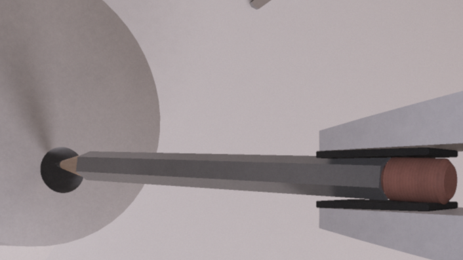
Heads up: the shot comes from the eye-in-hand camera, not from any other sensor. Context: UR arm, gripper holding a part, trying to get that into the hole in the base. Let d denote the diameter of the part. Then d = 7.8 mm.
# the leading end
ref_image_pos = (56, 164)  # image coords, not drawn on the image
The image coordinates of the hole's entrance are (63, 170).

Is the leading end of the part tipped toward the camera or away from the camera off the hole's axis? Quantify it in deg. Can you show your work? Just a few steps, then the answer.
If it were straight, the part would be seen about 29° from end-on
It's seen about 31° from end-on
Its back end leans 31 - 29 = 2° away from the camera, so its leading end points toward the camera
=> Toward, 2 degrees
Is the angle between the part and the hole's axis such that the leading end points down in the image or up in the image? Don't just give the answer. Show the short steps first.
Leading end at (56, 164)
50 mm back along its center line: (176, 169)
If it were straight, that would be at (170, 149)
The difference has a component of 20.2 px down in the image
At about 4.29 px/mm, that's 20.2 / 4.29 = 4.7 mm
Its back end leans asin(4.7 / 50) = 5° that way, so its leading end points up in the image
=> Up
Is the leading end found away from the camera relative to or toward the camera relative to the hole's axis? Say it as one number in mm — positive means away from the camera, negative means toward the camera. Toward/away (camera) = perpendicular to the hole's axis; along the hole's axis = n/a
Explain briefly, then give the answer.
Leading end at (56, 164), hole at (63, 170)
Gap along the axis ≈ 1.6 mm
Pushed straight in, it lands at (53, 164)
Its miss has a component of 8.8 px toward the camera
Scale that way ≈ 3.33 px/mm
Offset = 8.8 / 3.33 = 2.6 mm
=> -2.6
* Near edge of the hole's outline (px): (40, 172)
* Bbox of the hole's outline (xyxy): [40, 146, 84, 193]
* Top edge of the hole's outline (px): (59, 147)
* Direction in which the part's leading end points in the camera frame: [-0.82, -0.04, 0.57]
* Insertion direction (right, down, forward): [-0.80, 0.05, 0.59]
